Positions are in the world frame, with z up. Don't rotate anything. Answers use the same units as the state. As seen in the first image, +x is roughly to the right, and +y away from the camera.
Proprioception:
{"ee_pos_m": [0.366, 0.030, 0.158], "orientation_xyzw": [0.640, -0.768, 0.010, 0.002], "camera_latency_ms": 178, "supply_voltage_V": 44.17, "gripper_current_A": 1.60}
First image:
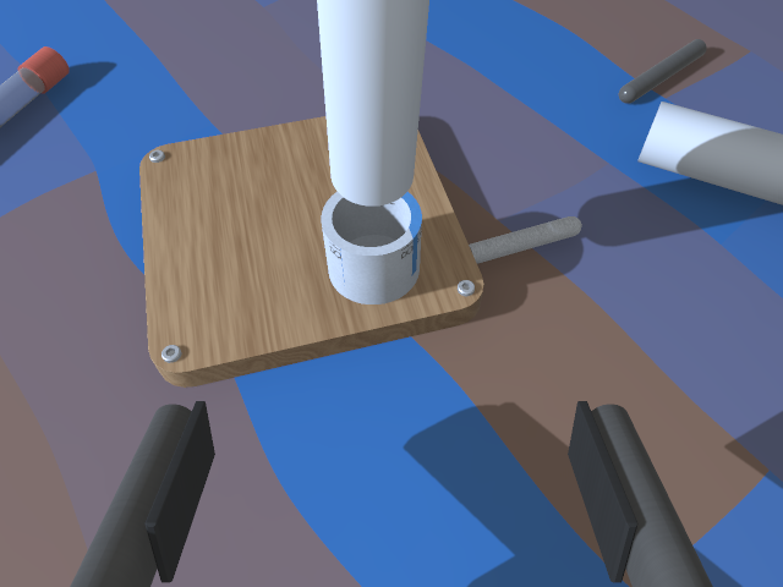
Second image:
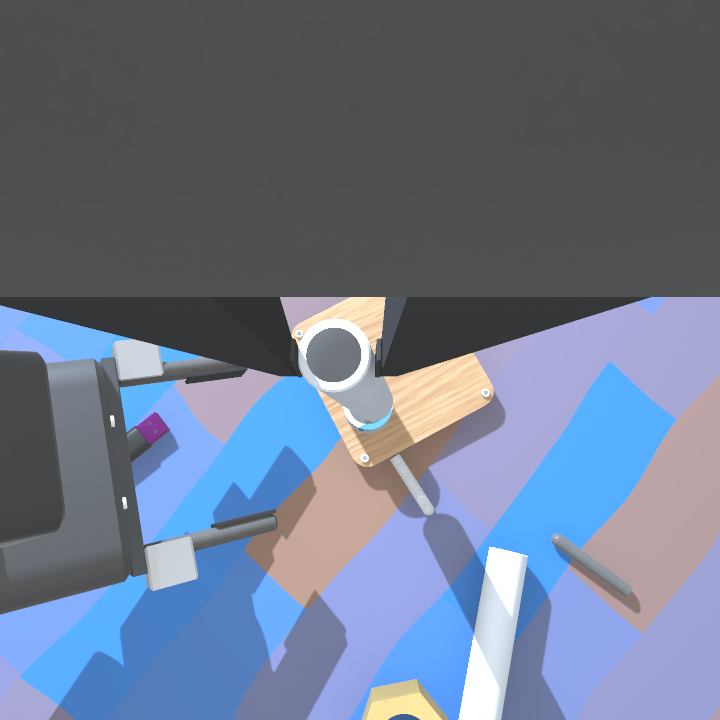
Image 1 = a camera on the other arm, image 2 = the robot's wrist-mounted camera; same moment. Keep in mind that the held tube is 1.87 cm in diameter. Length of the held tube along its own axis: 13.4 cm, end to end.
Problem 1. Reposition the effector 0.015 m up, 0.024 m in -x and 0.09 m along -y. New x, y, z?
[0.342, -0.060, 0.173]
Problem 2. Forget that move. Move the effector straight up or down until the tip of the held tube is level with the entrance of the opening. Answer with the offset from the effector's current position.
[0.000, 0.000, -0.012]
